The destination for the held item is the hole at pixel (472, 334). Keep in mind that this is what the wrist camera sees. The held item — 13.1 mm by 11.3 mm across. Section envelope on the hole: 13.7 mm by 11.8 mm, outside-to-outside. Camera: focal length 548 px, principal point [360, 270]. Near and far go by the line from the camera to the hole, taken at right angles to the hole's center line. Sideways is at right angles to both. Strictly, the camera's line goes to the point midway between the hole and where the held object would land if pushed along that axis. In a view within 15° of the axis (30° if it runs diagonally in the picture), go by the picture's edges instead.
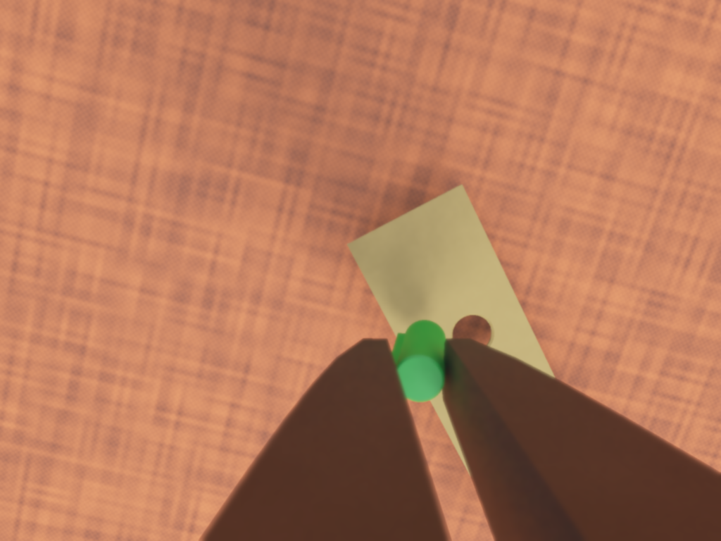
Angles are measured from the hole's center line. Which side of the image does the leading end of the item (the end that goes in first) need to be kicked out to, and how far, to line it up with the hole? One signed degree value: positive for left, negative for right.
10°
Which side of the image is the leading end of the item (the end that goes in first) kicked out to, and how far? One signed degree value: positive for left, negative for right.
-10°
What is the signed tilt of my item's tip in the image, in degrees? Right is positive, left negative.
10°
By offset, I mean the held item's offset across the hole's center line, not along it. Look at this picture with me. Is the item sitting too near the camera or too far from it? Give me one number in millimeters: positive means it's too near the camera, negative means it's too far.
+10 mm
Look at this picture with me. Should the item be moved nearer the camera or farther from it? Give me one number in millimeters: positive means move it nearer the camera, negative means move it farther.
-10 mm
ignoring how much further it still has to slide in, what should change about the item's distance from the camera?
make it farther
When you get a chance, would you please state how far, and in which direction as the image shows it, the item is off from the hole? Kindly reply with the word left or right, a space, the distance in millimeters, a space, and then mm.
left 12 mm
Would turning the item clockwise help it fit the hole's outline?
No.
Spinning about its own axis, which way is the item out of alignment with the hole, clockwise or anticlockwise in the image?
It's out clockwise.
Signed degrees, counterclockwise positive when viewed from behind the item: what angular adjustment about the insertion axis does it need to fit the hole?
+28
